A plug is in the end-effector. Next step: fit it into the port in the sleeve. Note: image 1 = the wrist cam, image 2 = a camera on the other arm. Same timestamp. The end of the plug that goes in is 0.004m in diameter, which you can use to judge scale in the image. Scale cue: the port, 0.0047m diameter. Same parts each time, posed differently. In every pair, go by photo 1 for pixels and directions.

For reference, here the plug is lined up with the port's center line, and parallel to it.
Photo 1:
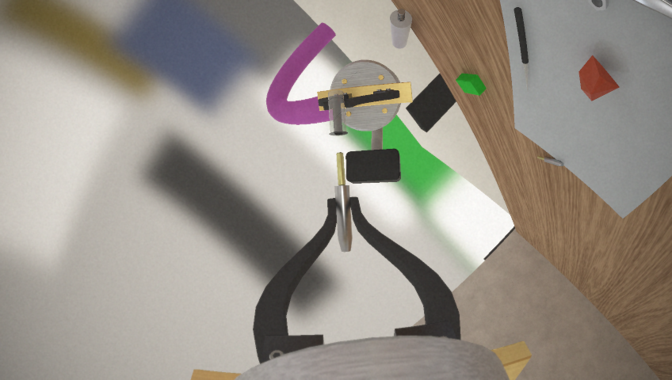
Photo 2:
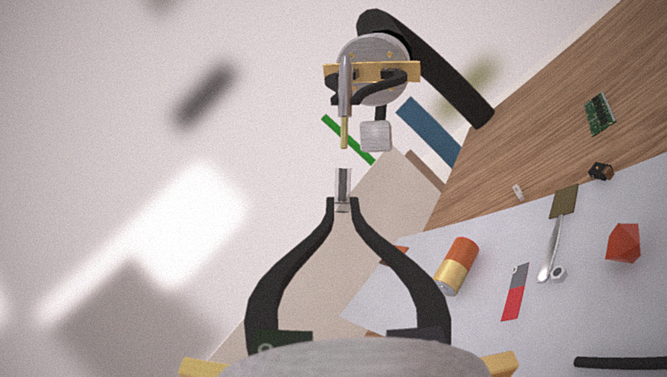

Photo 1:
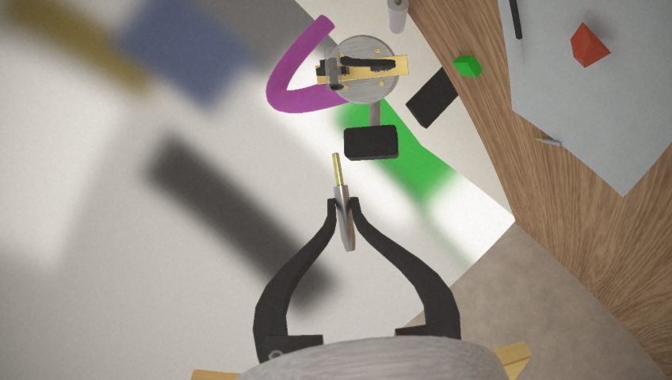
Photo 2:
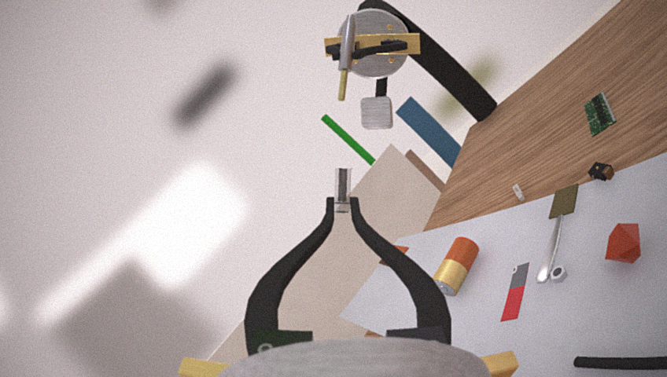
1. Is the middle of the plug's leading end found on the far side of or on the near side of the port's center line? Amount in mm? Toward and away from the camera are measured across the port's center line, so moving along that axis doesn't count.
1.7 mm to the far side
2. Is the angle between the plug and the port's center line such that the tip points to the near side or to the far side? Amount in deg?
0°
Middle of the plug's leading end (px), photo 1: [335, 153]
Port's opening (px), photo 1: [334, 87]
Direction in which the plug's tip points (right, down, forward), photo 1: [-0.16, -0.99, 0.04]

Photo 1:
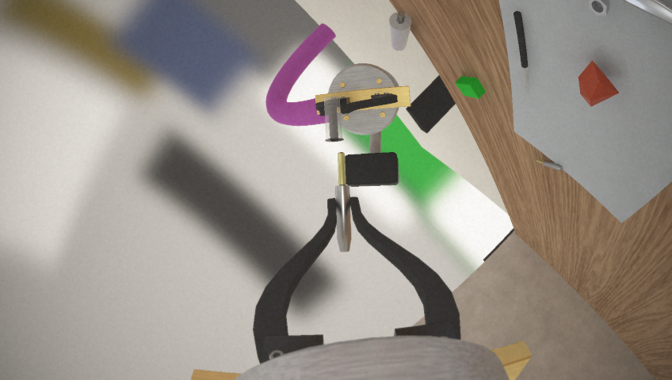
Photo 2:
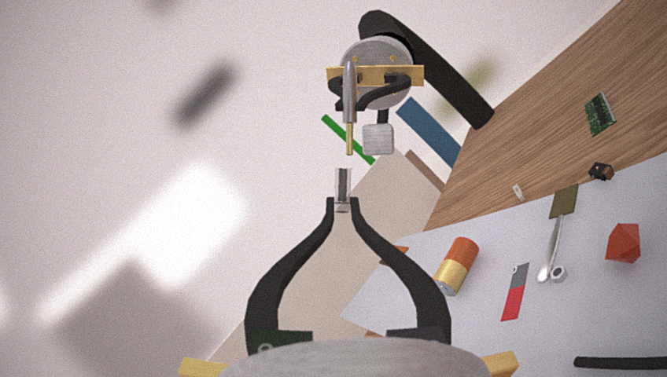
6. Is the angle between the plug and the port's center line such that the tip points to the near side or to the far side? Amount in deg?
0°
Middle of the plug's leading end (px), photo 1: [341, 152]
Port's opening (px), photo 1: [334, 139]
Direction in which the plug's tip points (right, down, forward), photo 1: [-0.04, -1.00, 0.03]

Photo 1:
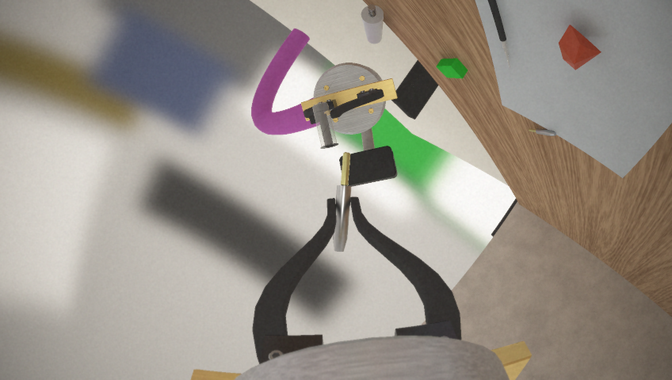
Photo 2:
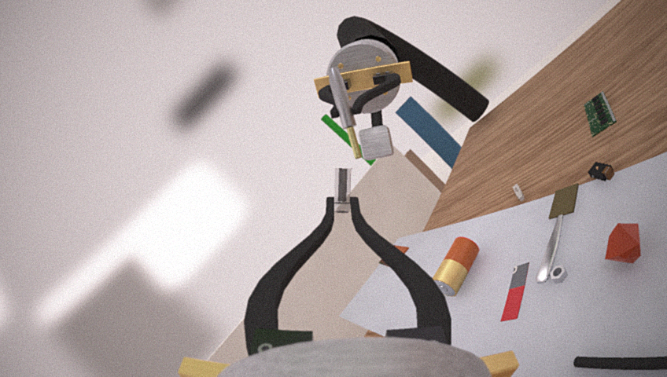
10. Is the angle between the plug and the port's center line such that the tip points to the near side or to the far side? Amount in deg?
0°
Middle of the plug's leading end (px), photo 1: [346, 152]
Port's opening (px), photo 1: [329, 146]
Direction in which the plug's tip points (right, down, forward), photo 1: [0.08, -1.00, 0.01]
